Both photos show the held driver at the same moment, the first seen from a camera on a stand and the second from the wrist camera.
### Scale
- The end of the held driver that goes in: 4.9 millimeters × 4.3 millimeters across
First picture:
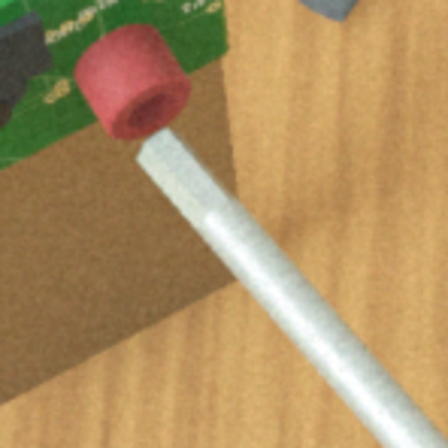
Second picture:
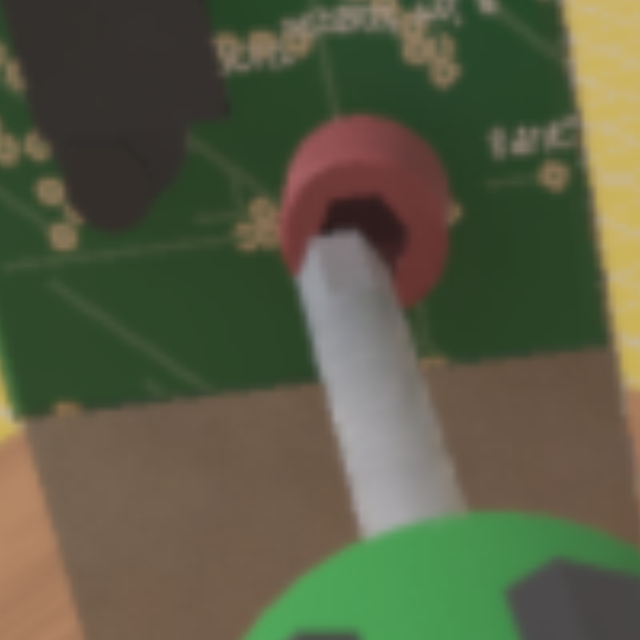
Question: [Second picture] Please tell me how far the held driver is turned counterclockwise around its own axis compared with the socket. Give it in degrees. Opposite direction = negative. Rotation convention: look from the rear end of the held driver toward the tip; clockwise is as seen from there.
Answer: -2
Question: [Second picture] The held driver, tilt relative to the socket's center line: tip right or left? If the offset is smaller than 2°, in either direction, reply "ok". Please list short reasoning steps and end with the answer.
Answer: Tip at [341, 271]
30 mm back along its center line: [400, 475]
If it were straight, that would be at [305, 488]
The difference has a component of 92.0 px right
At about 21.54 px/mm, that's 92.0 / 21.54 = 4.3 mm
Its rear end leans asin(4.3 / 30) = 8° that way, so its tip points left
Answer: left
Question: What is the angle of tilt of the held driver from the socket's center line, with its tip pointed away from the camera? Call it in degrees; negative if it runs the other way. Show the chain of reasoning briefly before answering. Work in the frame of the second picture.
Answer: If it were straight, the held driver would be seen about 20° from end-on
It's seen about 18° from end-on
Its rear end leans 20 - 18 = 2° toward the camera, so its tip points away from the camera
Answer: 2
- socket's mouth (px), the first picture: [151, 111]
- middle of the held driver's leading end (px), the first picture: [155, 143]
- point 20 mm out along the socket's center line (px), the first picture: [252, 275]
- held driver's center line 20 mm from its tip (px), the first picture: [284, 292]
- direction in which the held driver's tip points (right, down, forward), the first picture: [-0.62, -0.74, 0.26]
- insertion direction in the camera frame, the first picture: [-0.50, -0.82, 0.28]
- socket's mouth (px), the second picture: [363, 238]
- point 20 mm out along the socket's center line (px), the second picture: [342, 370]
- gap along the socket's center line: 3.0 mm
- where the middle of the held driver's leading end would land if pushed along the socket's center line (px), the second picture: [345, 253]
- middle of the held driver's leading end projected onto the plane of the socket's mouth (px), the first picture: [141, 120]
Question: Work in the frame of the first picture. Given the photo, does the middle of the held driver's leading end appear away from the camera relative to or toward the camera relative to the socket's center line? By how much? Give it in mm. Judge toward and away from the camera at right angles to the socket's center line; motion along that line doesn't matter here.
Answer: away, 0.5 mm
